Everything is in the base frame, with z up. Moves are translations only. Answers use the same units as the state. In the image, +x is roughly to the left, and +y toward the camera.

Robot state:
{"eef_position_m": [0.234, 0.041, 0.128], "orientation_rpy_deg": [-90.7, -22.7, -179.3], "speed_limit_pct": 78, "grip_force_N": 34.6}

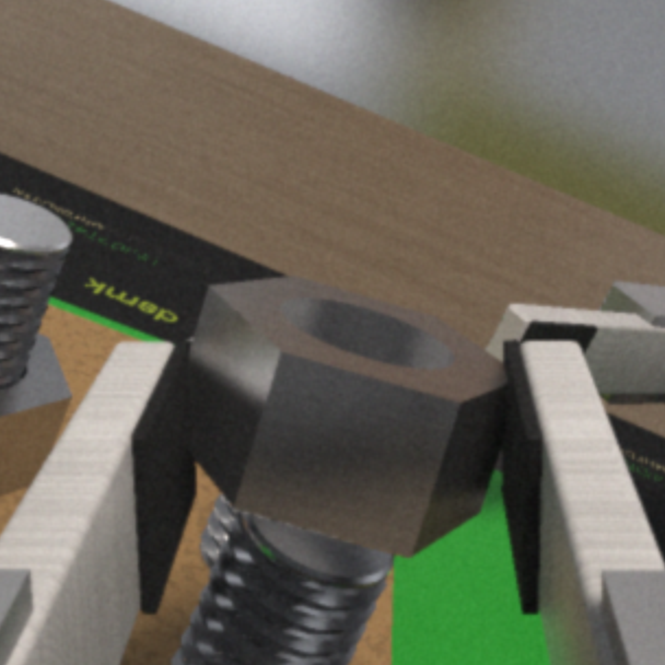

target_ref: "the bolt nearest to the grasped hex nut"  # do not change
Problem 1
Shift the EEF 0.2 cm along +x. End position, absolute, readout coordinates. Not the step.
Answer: [0.236, 0.041, 0.128]
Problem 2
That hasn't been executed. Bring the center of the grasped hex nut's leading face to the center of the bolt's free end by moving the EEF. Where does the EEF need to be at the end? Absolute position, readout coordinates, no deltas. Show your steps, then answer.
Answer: Now at [0.234, 0.041, 0.128]
Move by [-0.003, -0.003, -0.010]
x: 0.234 - 0.003 = 0.231
y: 0.041 - 0.003 = 0.038
z: 0.128 - 0.010 = 0.118
Answer: [0.231, 0.038, 0.118]
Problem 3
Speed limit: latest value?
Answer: 78%
